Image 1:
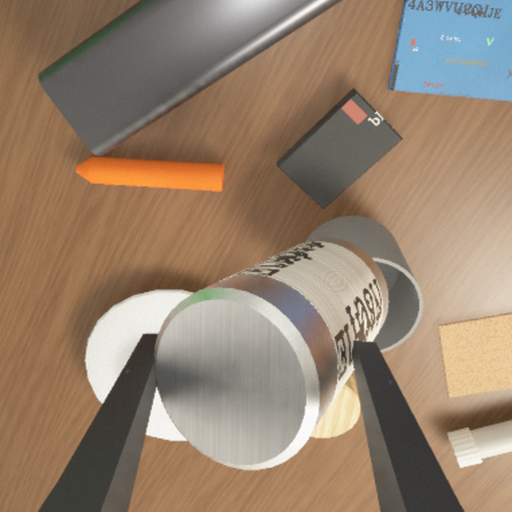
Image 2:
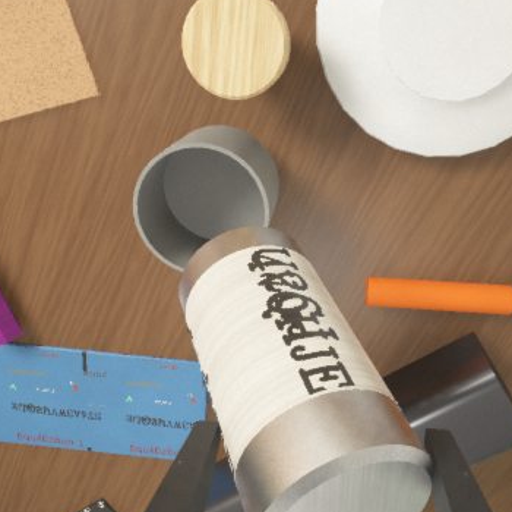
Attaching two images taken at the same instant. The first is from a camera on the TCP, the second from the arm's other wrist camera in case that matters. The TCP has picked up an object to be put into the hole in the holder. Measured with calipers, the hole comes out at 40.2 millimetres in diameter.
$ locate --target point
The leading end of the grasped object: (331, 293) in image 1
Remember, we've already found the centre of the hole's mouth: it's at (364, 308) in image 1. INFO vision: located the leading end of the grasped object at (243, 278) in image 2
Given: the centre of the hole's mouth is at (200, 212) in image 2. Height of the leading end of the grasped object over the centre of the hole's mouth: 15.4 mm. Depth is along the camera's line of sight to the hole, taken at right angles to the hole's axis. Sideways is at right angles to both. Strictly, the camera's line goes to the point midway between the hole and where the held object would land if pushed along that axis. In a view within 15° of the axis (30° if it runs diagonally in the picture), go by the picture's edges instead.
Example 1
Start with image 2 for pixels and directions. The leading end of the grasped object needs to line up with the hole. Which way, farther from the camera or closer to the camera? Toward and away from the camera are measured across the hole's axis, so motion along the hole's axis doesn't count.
Closer
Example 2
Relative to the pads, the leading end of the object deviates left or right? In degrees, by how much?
Left, 22.7°
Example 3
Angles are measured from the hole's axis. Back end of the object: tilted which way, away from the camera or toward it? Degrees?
Away from the camera, 3.2°
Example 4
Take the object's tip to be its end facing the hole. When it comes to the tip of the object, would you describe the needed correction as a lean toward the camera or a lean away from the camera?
Away
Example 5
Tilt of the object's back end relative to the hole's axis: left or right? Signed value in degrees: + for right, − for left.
27.7
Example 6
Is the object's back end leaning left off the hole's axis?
No
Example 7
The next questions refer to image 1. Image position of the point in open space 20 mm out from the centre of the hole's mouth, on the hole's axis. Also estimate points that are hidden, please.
(374, 341)
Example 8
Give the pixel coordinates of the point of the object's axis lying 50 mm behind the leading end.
(277, 338)
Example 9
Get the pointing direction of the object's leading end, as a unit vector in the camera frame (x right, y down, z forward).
[0.44, -0.06, 0.90]
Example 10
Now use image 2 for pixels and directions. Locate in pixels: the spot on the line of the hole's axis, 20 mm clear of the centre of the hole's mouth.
(186, 232)
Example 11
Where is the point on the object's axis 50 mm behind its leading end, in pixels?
(300, 406)
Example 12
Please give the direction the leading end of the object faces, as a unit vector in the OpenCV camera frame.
[-0.33, -0.57, 0.75]
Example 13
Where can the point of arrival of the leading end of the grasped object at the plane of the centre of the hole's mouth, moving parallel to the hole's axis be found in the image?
(249, 260)
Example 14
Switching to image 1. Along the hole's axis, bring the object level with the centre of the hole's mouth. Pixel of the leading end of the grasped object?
(326, 270)
